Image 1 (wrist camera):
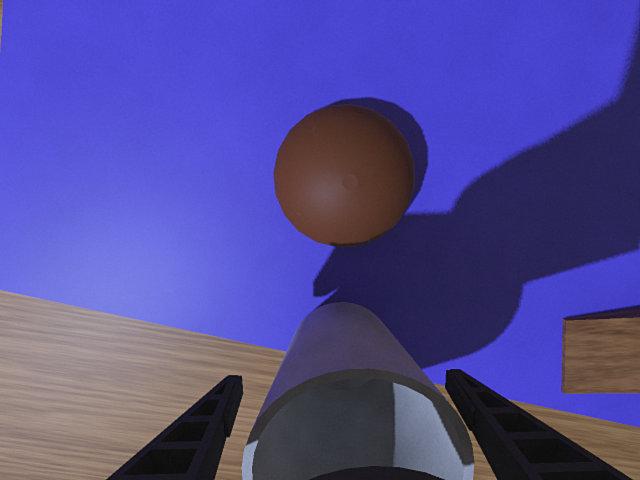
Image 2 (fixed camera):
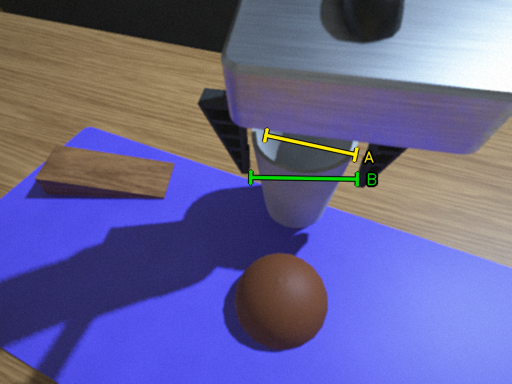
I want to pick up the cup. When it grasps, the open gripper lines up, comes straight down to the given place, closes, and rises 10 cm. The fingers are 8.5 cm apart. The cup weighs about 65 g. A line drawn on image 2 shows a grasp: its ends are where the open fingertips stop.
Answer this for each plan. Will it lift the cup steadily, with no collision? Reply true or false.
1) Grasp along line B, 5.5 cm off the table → true
